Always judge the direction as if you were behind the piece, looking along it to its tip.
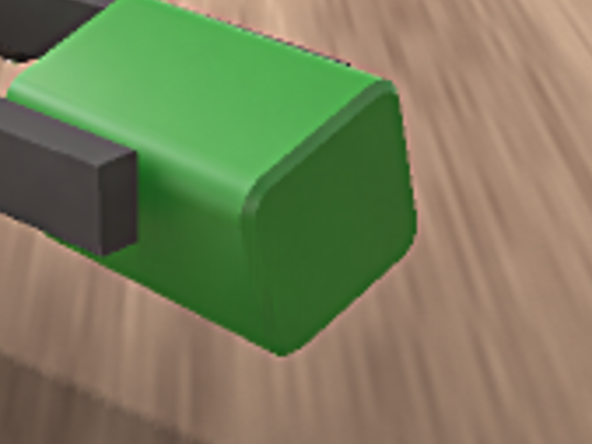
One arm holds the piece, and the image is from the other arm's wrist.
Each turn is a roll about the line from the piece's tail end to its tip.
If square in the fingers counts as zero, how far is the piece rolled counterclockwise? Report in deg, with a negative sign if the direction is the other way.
-18
